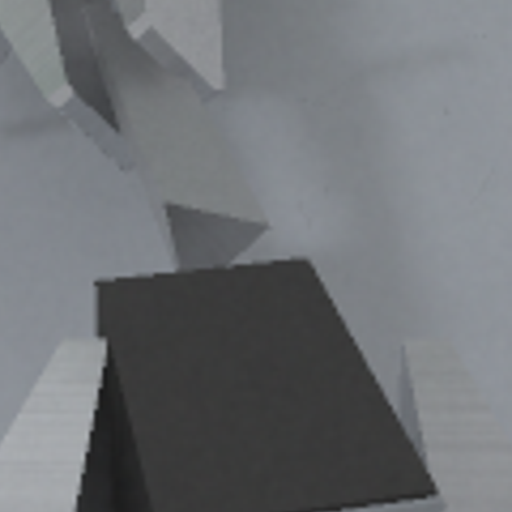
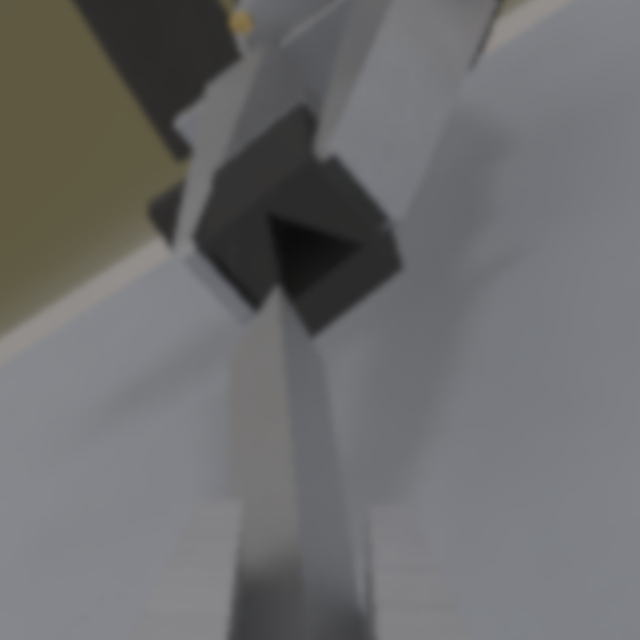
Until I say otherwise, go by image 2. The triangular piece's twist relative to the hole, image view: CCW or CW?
CW
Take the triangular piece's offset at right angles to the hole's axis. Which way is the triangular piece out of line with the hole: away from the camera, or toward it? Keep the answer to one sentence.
It is out of line away from the camera.
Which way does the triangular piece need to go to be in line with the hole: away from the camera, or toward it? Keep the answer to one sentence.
It needs to go toward the camera.
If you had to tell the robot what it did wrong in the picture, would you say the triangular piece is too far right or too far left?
I'd say it's too far left.
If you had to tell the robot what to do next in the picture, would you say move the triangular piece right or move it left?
I'd say move it right.
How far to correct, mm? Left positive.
-5 mm
